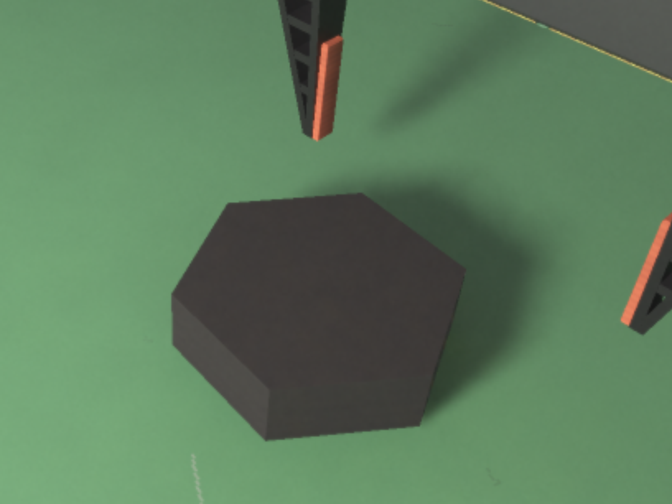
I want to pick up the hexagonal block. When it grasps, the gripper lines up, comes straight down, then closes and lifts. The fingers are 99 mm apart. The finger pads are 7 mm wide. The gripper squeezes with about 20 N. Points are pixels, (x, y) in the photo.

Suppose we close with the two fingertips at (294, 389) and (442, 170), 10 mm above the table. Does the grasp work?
No.
